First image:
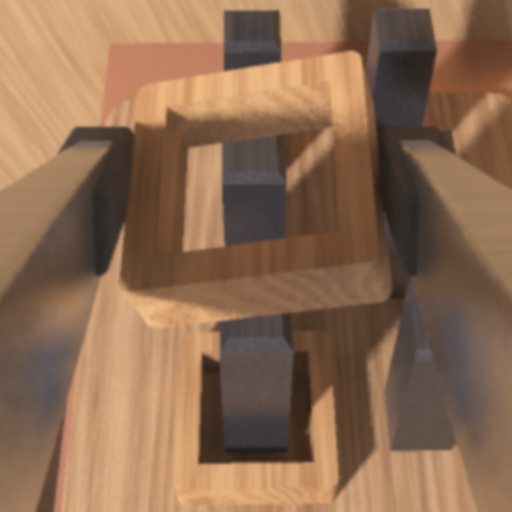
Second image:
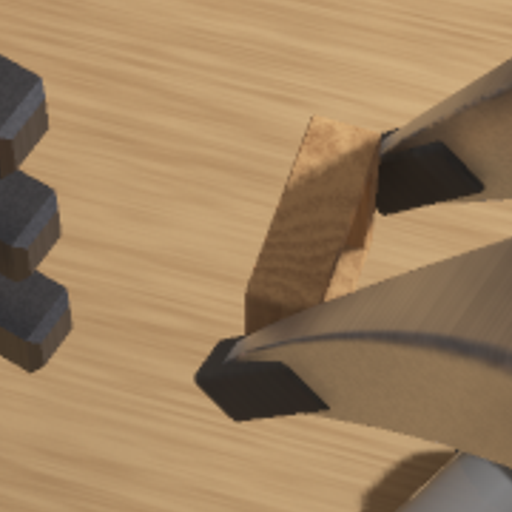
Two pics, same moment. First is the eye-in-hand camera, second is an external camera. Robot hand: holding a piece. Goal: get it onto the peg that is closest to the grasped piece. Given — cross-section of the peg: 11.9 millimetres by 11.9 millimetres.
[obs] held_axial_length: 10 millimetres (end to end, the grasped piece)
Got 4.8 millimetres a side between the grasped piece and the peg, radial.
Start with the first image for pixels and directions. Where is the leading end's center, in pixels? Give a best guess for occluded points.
(265, 206)
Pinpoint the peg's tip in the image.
(255, 312)
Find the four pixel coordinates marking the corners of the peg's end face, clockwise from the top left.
(229, 288), (281, 288), (282, 336), (229, 337)
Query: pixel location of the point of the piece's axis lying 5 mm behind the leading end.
(256, 185)
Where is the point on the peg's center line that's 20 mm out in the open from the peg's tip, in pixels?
(255, 249)
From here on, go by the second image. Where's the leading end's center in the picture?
(278, 255)
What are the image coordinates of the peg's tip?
(30, 134)
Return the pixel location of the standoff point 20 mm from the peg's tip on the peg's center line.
(145, 197)
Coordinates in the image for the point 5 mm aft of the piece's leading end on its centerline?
(312, 265)
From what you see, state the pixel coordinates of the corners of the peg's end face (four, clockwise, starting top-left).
(45, 97), (49, 128), (16, 170), (12, 139)
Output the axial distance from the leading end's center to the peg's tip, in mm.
43 mm
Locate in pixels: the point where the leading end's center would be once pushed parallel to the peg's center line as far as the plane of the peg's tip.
(22, 113)
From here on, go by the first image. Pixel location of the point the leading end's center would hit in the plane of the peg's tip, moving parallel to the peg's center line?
(263, 354)
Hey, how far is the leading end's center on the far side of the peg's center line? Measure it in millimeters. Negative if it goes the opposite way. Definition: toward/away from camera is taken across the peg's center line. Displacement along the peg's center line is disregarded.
-7
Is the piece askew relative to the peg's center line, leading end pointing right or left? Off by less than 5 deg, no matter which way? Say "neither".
Right
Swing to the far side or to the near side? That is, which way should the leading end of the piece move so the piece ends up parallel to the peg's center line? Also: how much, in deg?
Near side, 1 deg
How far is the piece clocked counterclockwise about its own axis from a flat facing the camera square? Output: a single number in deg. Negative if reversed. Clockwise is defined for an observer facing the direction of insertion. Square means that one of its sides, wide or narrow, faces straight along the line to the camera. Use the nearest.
-21
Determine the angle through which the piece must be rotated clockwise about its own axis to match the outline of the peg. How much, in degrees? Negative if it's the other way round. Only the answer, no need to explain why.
-1
